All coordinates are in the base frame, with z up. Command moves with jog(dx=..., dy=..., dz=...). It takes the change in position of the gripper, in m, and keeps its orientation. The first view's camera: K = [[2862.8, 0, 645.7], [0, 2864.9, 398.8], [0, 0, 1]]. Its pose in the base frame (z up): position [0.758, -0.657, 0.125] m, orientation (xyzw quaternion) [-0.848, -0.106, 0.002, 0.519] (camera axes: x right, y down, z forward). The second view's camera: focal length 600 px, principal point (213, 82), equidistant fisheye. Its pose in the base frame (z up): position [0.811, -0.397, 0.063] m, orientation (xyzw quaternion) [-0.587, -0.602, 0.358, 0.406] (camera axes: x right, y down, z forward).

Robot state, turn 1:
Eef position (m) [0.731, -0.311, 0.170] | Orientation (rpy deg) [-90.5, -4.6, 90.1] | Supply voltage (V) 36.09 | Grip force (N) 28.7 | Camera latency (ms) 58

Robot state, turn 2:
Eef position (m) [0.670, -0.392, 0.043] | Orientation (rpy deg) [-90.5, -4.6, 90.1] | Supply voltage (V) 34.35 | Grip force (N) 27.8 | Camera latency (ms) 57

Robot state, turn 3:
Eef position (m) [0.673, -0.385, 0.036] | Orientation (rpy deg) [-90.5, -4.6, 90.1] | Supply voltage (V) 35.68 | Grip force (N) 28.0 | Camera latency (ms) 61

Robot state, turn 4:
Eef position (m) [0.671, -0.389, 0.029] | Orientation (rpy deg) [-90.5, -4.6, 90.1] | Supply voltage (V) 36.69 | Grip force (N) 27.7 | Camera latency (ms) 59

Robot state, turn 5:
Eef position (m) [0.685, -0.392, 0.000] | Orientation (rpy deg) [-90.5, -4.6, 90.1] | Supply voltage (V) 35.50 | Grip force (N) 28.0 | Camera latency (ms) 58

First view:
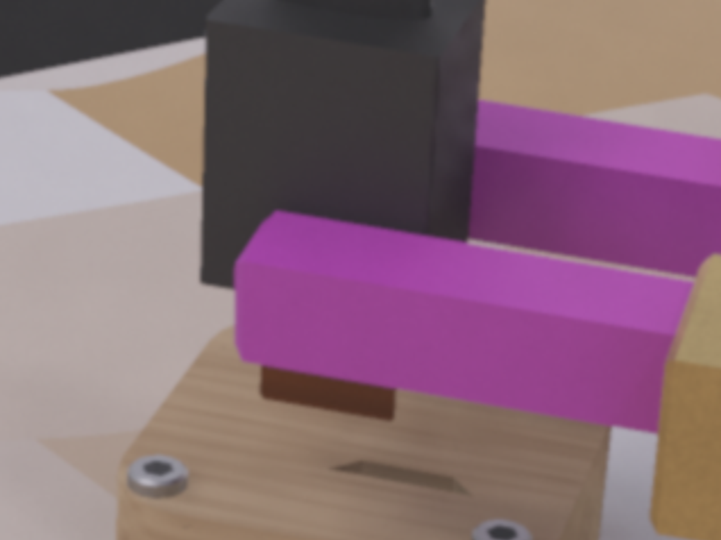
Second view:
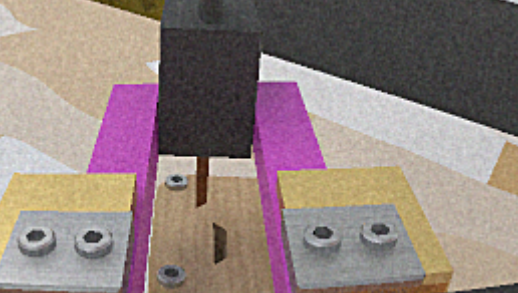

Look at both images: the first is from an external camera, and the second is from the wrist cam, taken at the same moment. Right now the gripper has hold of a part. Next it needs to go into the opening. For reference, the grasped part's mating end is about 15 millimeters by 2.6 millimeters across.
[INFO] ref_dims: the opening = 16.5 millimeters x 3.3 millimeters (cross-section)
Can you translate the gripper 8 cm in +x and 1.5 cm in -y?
jog(dx=0.080, dy=-0.015, dz=0.000)

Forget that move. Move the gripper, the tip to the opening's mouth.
jog(dx=0.008, dy=0.005, dz=-0.010)

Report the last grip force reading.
28.0 N

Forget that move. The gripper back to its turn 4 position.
jog(dx=-0.014, dy=0.003, dz=0.029)
